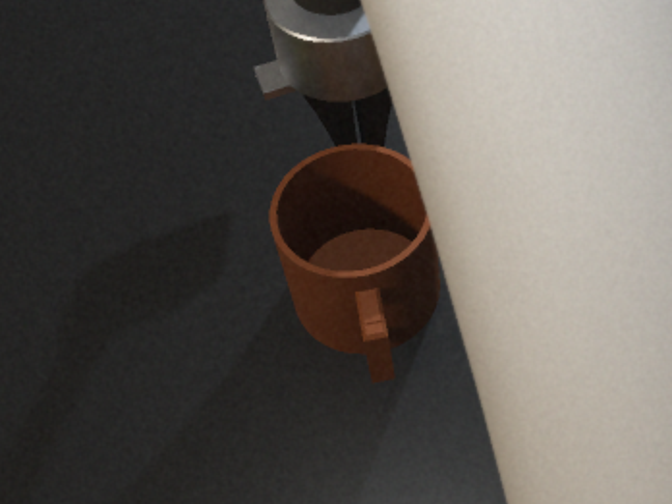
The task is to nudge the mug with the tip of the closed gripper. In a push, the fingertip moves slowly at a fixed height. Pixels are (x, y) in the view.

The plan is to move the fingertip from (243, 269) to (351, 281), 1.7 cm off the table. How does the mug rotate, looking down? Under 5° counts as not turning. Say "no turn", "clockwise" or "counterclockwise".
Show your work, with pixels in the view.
In the view, it goes mostly right.
The center of mass is at (362, 265). Projected to the push's height, it's at (365, 280).
The push's line passes through the center of mass.
Pushing right, through the center of mass, slides it with almost no turn.
Answer: no turn
